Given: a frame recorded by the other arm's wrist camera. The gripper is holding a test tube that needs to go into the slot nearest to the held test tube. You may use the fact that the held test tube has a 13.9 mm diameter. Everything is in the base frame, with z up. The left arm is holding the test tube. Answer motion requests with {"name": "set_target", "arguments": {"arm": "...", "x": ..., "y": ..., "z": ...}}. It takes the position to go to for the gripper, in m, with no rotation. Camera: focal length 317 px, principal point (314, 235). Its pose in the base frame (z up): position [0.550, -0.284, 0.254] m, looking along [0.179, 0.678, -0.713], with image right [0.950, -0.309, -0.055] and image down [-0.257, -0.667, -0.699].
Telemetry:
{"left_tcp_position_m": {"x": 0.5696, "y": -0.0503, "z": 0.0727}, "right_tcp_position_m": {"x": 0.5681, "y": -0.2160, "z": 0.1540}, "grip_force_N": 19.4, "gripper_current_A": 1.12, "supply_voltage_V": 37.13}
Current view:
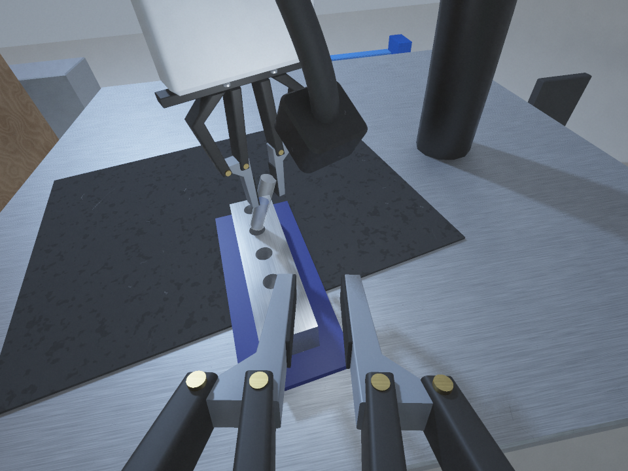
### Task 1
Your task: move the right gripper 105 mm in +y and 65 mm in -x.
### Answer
{"name": "set_target", "arguments": {"arm": "right", "x": 0.5031, "y": -0.1110, "z": 0.1540}}
